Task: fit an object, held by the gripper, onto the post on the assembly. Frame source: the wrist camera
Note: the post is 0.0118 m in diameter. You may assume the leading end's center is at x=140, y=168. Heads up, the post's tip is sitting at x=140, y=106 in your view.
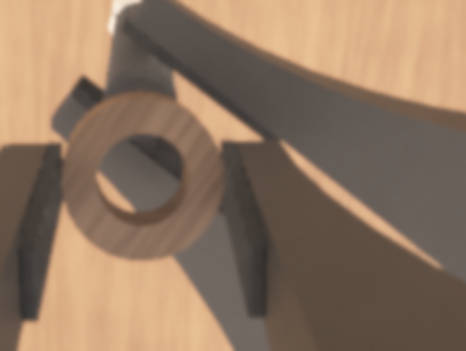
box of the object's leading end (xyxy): [63, 91, 216, 244]
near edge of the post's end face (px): x=140, y=76
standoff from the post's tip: 4.9 mm
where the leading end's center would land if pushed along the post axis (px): x=140, y=156
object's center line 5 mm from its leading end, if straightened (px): x=140, y=181
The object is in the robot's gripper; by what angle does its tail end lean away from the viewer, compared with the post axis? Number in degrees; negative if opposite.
-9
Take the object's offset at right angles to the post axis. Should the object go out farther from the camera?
No
